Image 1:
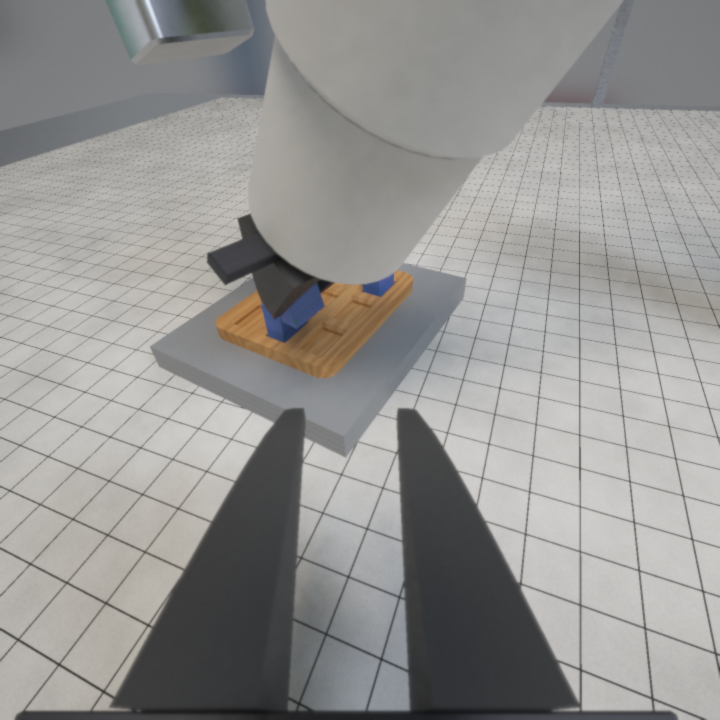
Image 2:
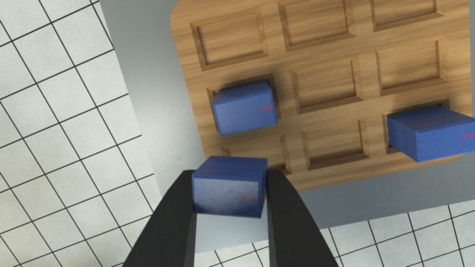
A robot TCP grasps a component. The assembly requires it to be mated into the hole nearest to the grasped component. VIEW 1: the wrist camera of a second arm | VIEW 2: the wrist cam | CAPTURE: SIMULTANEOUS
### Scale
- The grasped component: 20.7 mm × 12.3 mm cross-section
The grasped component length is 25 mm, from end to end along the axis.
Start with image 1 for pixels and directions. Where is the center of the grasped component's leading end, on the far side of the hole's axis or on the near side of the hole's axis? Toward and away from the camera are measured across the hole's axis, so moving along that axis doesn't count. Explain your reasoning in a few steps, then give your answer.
Image 1: leading end at (304, 315), hole at (321, 338)
Image 2: leading end at (239, 172), hole at (257, 160)
Let g be the gap along the axis, d the offset away from image 1's camera, and s the offset to the right in image 1
s ≈ -7.6 mm
In image 1 it looks 13.4 mm out along the axis: 0.79 g + 0.61 d + 0.01 s = 13.4
In image 2 it looks 3.3 mm out along the axis: 0.36 g - 0.64 d + 0.68 s = 3.3
Solving: g = 19.0 mm, d = -2.5 mm
=> near side

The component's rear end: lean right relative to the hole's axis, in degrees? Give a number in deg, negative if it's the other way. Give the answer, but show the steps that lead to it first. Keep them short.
Leading end at (304, 315)
10 mm back along its center line: (298, 300)
If it were straight, that would be at (301, 299)
The difference has a component of 3.7 px left
At about 1.95 px/mm, that's 3.7 / 1.95 = 1.9 mm
Its rear end leans asin(1.9 / 10) = 11° that way, so its leading end points right
=> -11

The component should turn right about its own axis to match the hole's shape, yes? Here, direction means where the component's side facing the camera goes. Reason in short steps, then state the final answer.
Across its leading end, its midline runs from (291, 325) to (316, 305)
Matched to the hole, that would run from (293, 326) to (314, 304)
So it's rolled about 13° left
=> yes

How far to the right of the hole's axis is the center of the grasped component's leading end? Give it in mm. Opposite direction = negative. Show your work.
Leading end at (304, 315), hole at (321, 338)
Gap along the axis ≈ 19.0 mm
Pushed straight in, it lands at (308, 342)
Its miss has a component of 13.5 px left
Scale that way ≈ 1.77 px/mm
Offset = 13.5 / 1.77 = 7.6 mm
=> -7.6
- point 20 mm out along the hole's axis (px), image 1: (317, 309)
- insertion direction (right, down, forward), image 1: [0.04, 0.75, 0.66]
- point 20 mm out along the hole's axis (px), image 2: (260, 180)
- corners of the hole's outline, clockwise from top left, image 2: (226, 150), (280, 138), (287, 170), (234, 181)
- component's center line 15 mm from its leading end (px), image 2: (231, 186)
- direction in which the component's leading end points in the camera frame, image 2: [0.17, -0.18, 0.97]
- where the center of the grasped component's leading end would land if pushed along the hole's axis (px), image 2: (238, 154)
